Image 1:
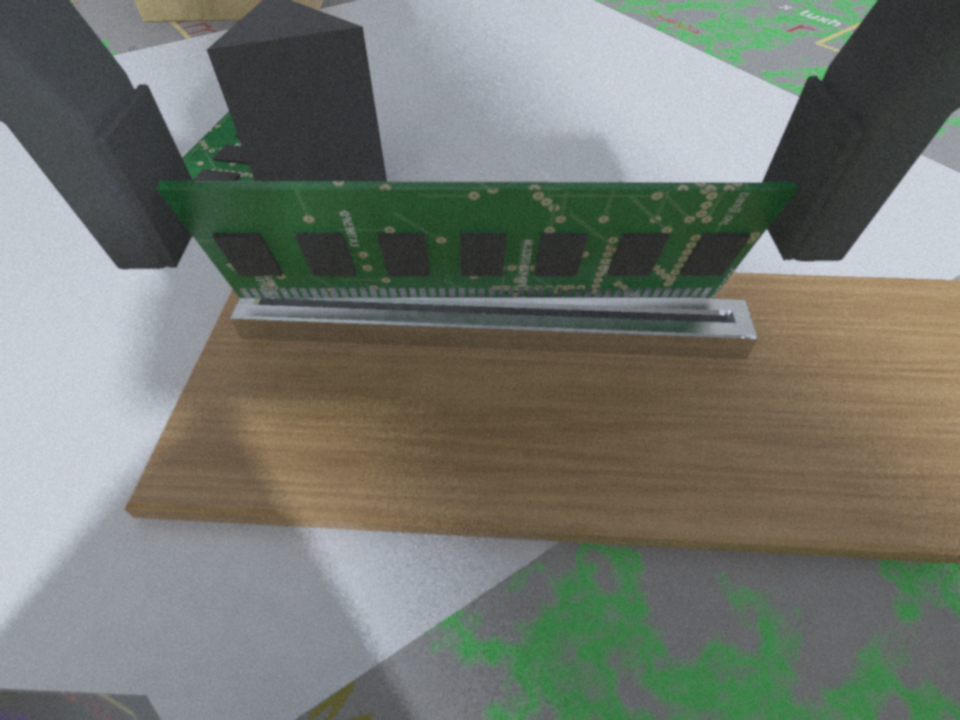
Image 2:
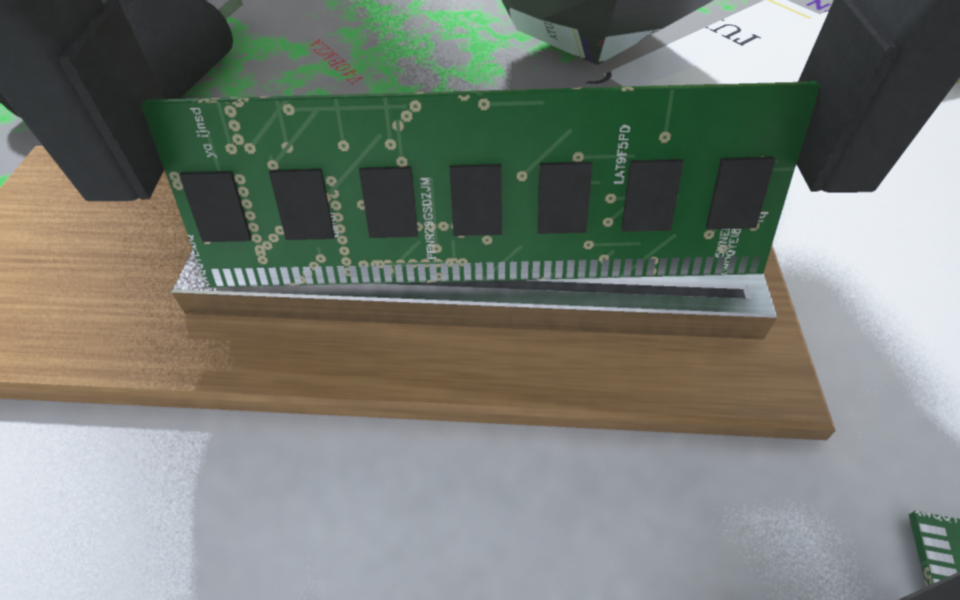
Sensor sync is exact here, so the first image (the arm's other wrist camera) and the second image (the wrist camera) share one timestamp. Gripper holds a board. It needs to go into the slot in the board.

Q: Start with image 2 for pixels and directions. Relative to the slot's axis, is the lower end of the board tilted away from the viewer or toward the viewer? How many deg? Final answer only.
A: toward, 15°

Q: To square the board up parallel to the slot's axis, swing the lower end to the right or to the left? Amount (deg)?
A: left, 1°

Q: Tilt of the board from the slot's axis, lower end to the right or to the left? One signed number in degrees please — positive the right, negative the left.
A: 1

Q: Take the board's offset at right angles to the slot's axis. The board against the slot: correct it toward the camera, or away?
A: away

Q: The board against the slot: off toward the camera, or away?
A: toward the camera

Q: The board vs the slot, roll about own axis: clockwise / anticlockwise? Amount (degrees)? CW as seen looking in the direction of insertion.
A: anticlockwise, 4°

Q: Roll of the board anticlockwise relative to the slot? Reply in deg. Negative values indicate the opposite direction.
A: 4

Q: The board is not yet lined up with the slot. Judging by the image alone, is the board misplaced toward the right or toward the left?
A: Toward the right

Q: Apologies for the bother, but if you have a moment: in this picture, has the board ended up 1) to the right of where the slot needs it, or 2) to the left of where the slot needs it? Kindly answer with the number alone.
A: 1

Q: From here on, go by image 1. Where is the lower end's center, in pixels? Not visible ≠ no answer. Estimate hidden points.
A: (478, 295)

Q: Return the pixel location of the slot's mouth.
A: (490, 307)

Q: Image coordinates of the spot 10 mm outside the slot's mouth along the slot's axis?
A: (490, 271)

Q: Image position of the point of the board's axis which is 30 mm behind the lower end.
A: (479, 197)

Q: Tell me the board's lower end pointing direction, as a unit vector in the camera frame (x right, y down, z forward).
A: [-0.01, 0.41, 0.91]

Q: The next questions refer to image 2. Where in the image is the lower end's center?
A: (483, 279)

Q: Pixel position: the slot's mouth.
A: (469, 280)

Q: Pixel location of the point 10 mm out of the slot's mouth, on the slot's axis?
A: (468, 241)

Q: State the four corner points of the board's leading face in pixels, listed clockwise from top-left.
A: (224, 282), (745, 270), (748, 275), (221, 287)

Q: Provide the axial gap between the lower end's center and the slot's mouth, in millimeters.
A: 2.1 mm

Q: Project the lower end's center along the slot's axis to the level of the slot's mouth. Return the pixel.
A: (483, 286)

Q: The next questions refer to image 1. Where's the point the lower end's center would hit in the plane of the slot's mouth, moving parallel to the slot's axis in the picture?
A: (478, 302)

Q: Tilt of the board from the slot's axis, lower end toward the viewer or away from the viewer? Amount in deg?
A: away, 15°

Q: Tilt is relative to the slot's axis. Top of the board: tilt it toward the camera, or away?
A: Away

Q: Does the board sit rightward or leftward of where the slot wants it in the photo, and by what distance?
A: Leftward, 2.5 mm
